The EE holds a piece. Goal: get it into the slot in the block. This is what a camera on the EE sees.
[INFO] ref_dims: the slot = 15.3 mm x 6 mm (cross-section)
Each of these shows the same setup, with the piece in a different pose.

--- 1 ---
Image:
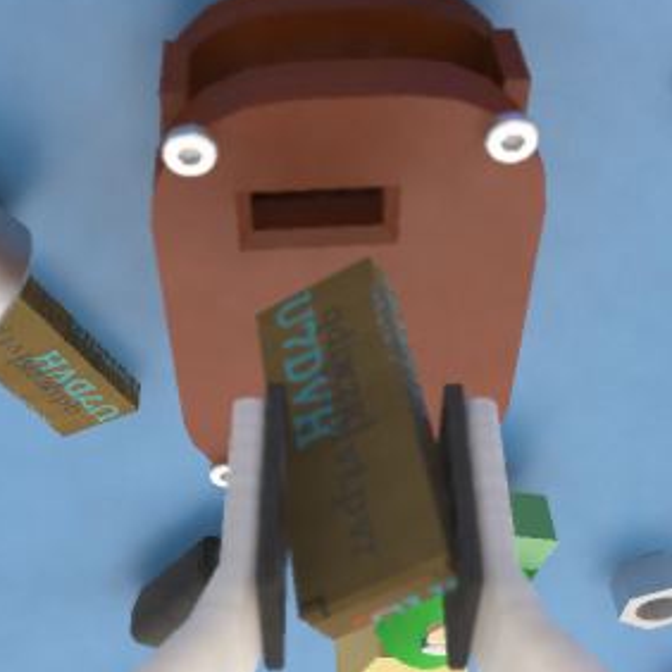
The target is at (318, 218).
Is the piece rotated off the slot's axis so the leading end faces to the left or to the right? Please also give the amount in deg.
6° left

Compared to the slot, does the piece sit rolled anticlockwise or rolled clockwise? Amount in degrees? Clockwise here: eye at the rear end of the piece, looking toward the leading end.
30° anticlockwise

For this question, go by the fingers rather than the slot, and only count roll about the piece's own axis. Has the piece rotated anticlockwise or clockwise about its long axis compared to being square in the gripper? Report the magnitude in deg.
30° anticlockwise

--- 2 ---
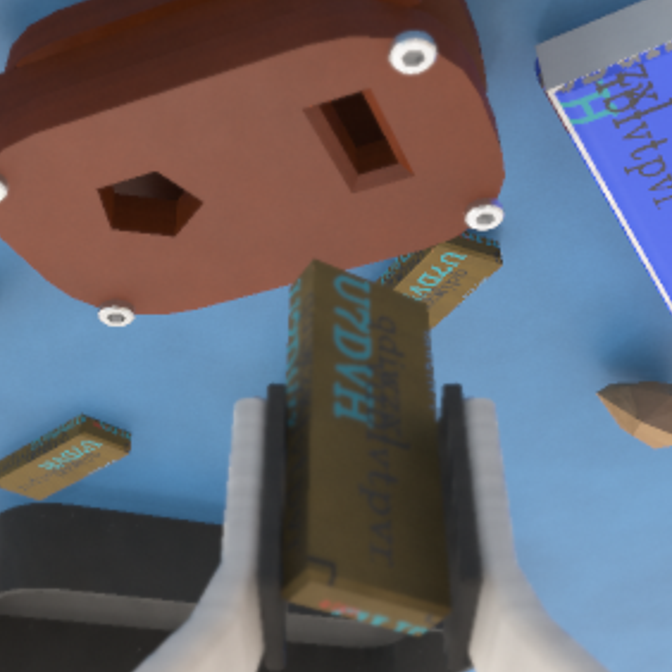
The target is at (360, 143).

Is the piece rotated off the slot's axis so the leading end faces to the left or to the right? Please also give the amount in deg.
2° right

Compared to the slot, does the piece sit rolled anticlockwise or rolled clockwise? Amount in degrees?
39° anticlockwise

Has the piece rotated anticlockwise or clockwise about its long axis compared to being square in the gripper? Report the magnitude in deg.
30° clockwise

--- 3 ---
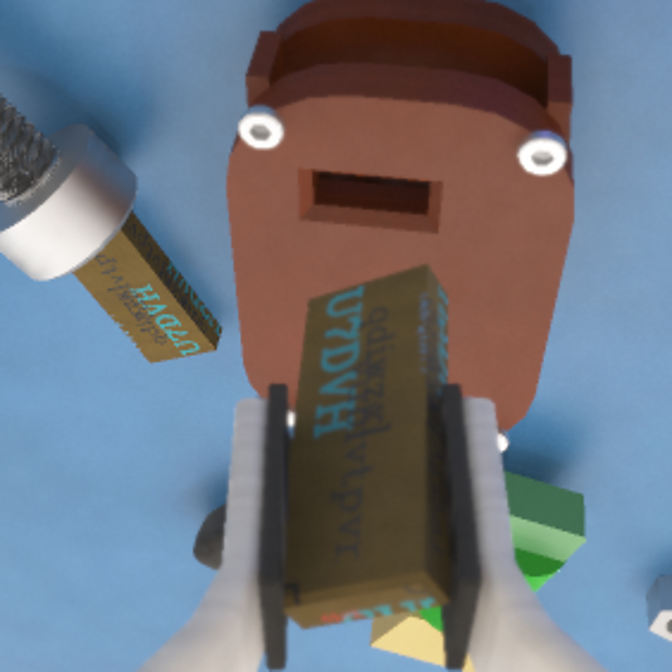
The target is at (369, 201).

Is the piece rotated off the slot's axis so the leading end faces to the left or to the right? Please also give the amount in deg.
4° left

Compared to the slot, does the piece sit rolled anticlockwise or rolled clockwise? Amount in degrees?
28° anticlockwise

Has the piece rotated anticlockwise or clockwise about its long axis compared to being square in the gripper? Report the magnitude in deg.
28° anticlockwise

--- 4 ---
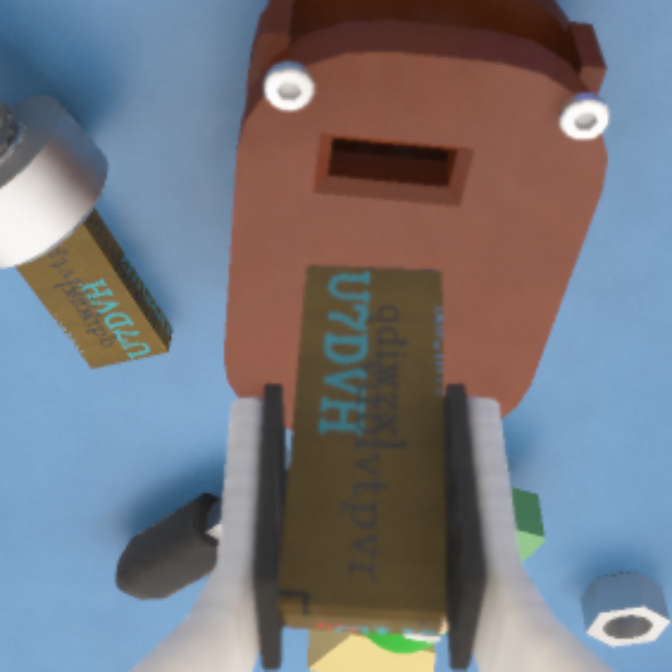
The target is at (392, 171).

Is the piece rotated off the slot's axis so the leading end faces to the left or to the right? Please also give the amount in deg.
3° right

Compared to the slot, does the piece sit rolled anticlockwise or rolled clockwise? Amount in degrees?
6° anticlockwise

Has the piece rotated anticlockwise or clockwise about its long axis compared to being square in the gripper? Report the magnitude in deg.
0°

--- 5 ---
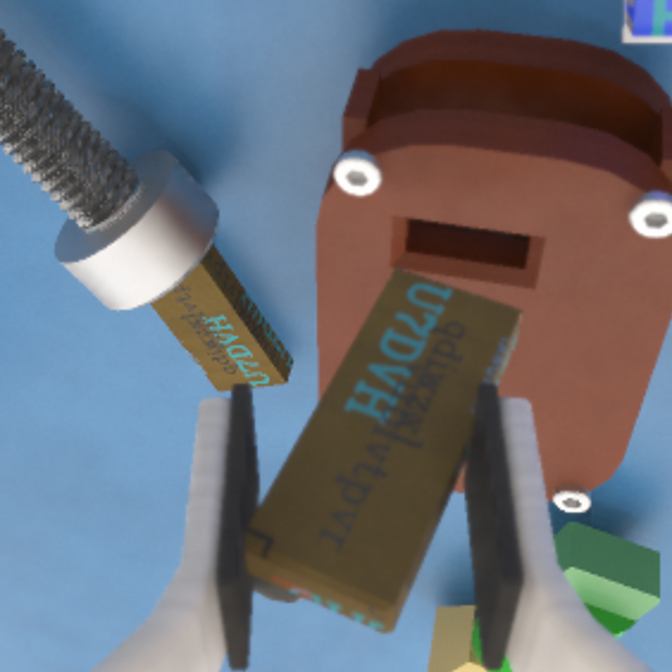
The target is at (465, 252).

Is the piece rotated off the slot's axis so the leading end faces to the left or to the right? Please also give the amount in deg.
13° right

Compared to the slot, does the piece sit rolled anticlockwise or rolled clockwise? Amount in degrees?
0°

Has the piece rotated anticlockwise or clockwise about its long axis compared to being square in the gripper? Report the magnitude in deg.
0°

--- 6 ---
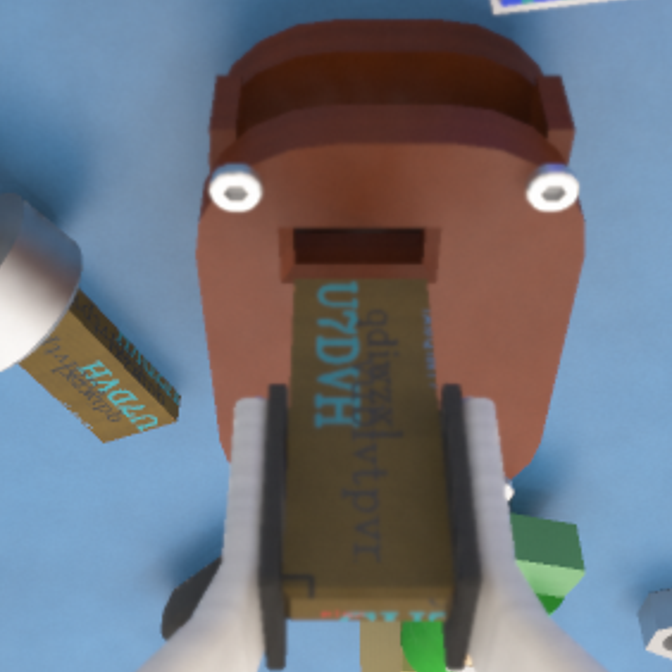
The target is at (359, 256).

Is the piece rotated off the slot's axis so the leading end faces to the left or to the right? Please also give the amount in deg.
0°

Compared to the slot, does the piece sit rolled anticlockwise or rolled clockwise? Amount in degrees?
0°

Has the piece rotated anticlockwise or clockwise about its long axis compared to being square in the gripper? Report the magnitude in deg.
0°

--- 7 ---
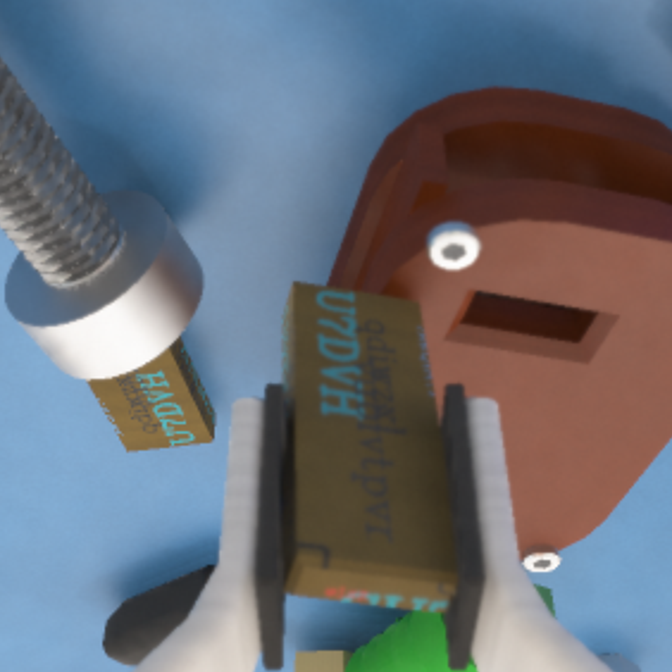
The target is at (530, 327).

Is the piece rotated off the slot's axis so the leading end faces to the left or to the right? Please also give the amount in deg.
3° left

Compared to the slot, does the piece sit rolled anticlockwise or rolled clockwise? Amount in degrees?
0°

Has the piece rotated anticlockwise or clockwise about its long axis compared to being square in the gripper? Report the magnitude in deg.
14° clockwise

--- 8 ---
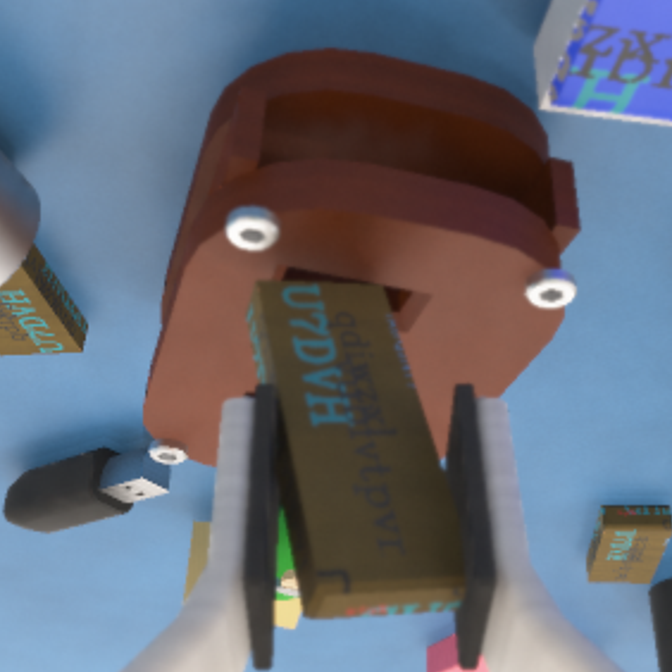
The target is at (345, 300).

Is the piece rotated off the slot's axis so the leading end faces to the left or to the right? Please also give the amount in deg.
14° left

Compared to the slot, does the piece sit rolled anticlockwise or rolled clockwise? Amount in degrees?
0°

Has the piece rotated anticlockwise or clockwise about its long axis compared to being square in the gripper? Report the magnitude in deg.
15° clockwise
